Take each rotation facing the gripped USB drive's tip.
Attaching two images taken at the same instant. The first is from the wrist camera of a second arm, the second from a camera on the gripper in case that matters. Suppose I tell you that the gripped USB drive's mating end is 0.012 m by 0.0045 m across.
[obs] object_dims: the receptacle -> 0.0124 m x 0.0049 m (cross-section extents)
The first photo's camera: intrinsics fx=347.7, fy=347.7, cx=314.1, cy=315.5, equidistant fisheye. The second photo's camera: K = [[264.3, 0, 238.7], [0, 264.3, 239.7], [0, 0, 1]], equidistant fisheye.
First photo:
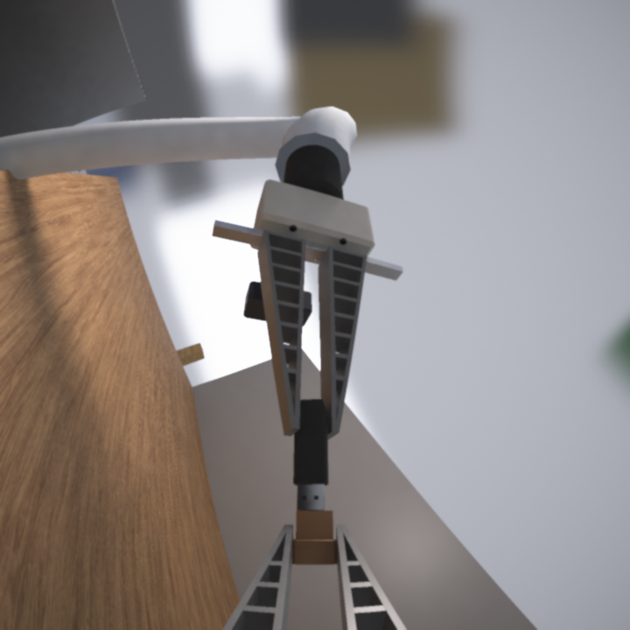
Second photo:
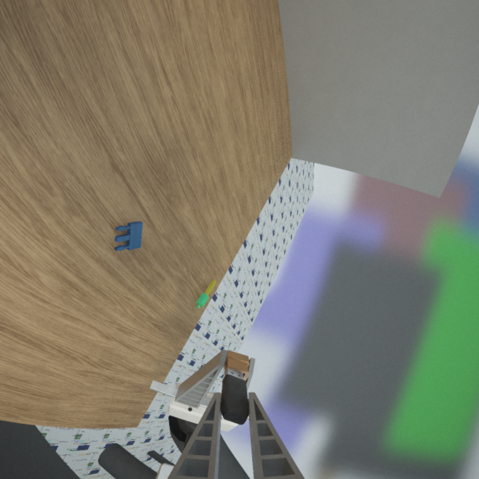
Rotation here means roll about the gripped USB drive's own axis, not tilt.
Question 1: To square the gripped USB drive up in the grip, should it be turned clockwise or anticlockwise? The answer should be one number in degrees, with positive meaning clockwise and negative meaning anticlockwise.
+26
